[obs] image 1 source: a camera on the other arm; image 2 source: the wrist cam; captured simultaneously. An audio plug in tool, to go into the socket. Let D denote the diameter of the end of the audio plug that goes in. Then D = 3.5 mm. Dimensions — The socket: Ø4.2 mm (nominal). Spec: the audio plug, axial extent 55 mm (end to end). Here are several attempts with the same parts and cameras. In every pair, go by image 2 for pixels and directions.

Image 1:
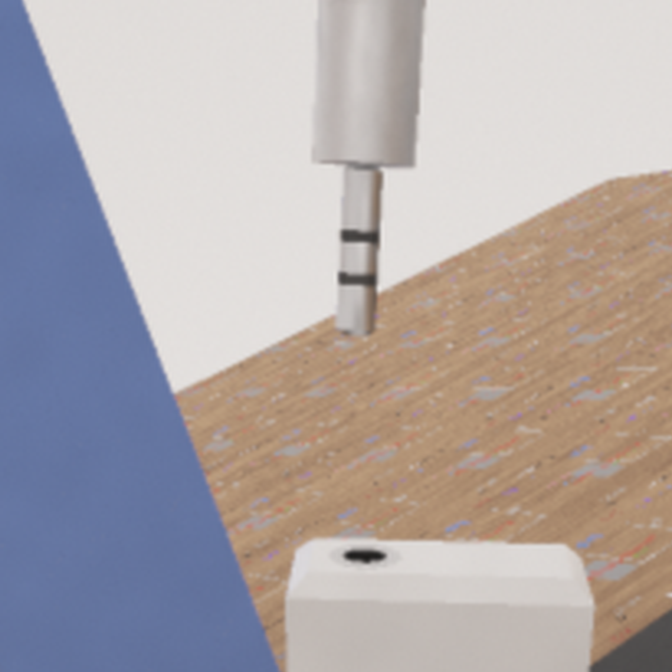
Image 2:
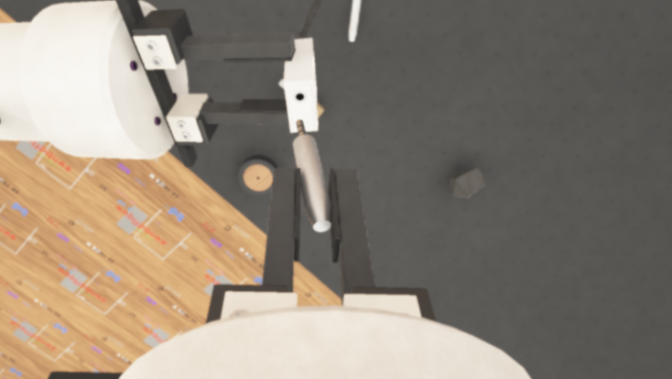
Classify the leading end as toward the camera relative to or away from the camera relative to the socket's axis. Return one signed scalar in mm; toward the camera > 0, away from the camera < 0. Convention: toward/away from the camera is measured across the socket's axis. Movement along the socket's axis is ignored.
1.1
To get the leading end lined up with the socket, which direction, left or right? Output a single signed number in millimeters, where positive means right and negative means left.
0.1
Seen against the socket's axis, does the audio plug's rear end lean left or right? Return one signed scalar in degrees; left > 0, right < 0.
-8
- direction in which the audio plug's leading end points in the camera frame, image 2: [-0.13, -0.71, 0.69]

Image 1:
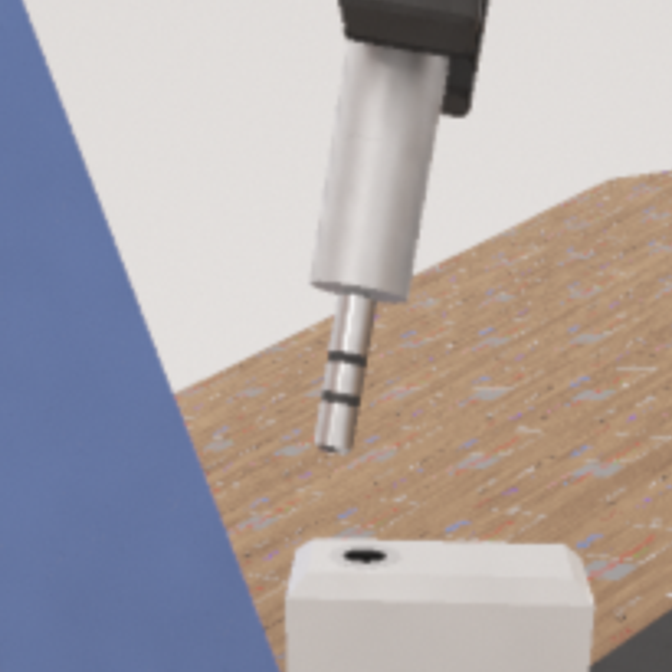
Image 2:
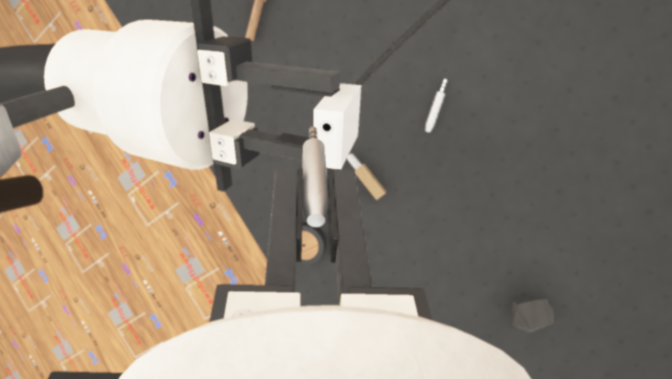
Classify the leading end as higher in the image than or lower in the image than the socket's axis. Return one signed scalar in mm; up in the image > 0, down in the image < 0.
3.0
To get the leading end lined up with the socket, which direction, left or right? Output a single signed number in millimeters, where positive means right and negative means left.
3.1
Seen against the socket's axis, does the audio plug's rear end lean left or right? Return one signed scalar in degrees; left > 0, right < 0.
-17
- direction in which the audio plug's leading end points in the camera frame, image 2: [0.02, -0.62, 0.78]

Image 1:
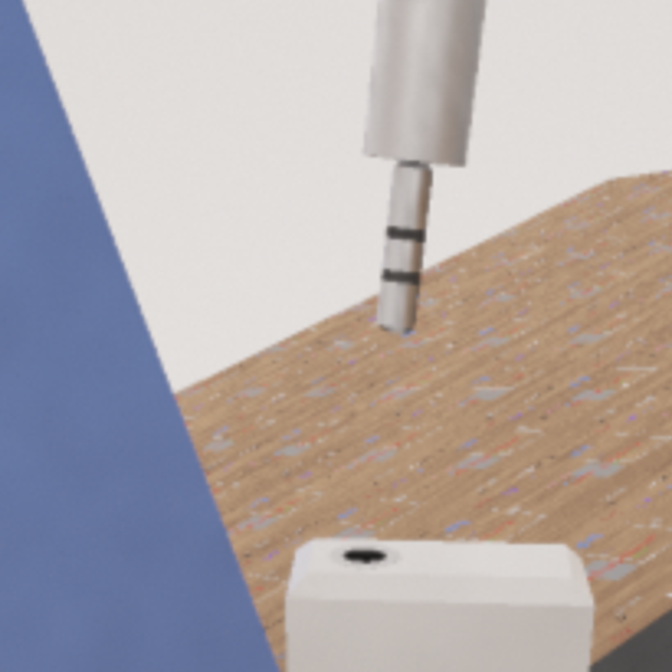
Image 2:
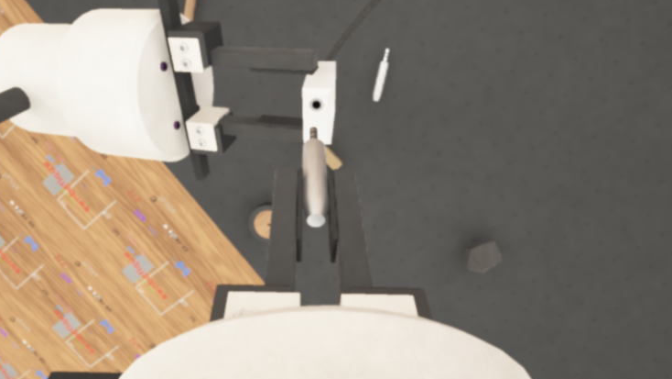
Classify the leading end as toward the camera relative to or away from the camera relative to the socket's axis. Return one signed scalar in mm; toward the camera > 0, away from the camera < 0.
-2.2
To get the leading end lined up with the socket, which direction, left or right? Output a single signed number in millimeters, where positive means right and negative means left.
-0.9
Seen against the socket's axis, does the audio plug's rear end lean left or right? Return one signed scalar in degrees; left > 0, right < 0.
-7
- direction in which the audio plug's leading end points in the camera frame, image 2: [0.02, -0.62, 0.78]

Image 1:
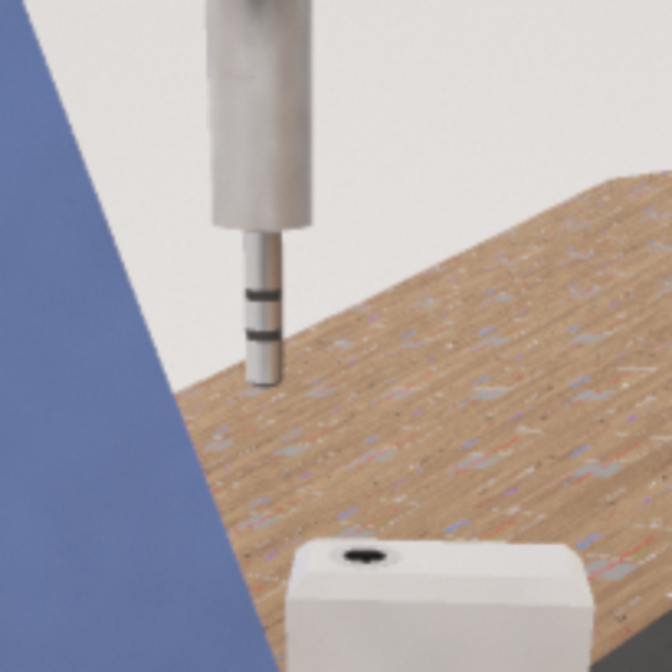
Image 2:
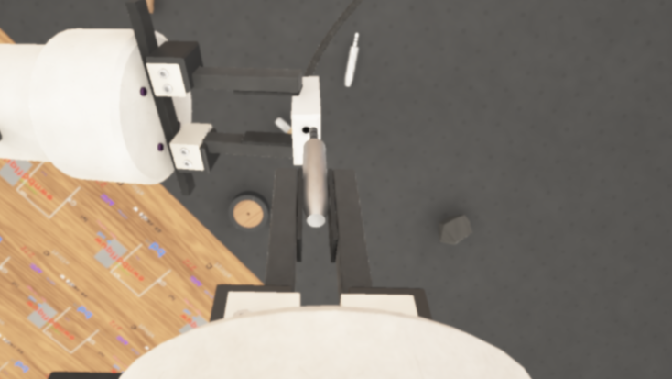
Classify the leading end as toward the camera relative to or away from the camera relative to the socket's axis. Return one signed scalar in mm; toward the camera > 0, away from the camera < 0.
9.5
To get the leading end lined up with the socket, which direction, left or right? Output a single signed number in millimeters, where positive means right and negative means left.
-3.3
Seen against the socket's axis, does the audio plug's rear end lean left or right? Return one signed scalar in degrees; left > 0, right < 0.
0
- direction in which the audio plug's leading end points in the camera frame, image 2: [0.02, -0.62, 0.78]

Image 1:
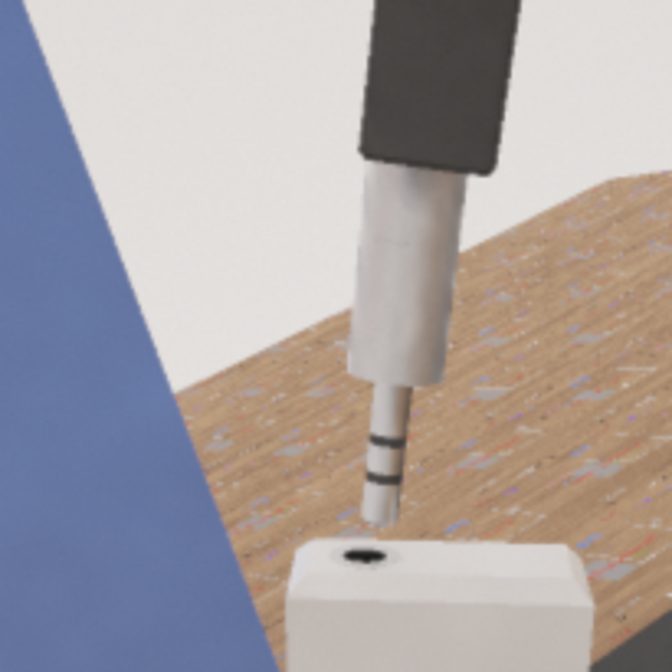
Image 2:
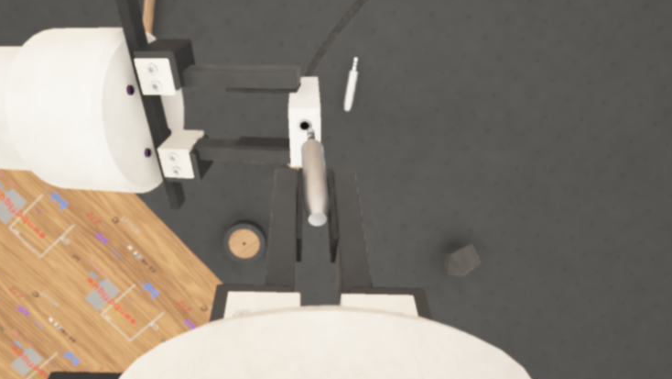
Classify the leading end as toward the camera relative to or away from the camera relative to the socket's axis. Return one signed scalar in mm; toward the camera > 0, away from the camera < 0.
-1.2
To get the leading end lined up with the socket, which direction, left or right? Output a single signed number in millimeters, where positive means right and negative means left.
-2.5
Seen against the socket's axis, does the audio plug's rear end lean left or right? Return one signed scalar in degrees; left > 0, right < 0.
-2
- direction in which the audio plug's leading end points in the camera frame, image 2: [-0.02, -0.61, 0.79]
